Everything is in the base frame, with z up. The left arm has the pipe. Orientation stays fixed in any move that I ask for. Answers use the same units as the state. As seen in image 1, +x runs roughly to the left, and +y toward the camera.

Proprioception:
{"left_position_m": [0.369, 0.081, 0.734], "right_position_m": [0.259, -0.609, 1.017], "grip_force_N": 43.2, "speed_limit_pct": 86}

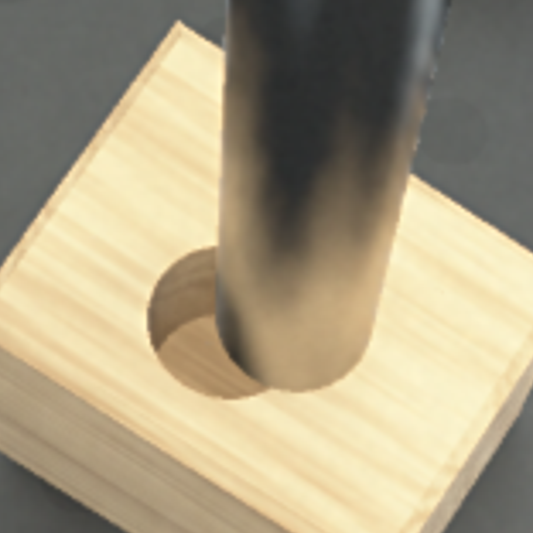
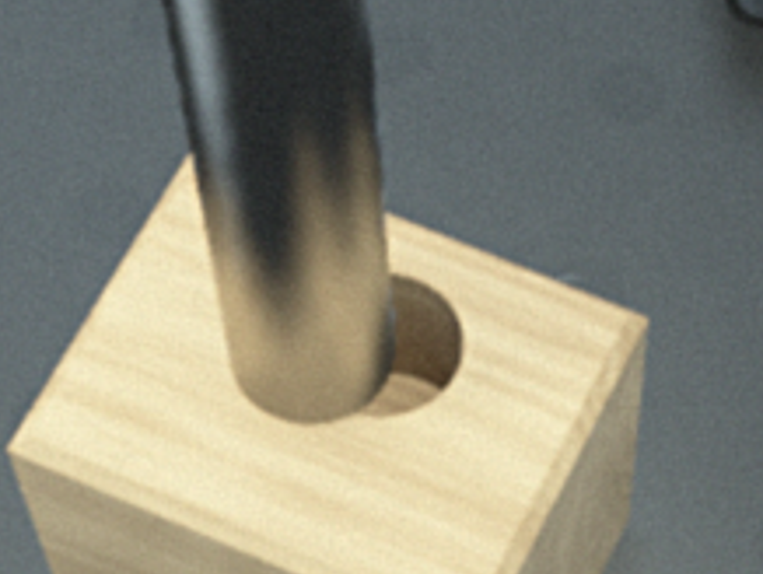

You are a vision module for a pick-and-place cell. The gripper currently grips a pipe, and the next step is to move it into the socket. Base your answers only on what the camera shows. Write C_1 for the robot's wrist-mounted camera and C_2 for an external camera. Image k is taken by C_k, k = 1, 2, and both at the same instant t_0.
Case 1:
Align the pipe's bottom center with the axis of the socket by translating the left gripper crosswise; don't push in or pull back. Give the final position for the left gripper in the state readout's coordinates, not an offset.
[0.376, 0.082, 0.734]
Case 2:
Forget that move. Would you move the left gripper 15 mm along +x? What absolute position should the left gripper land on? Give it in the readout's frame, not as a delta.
[0.384, 0.081, 0.734]
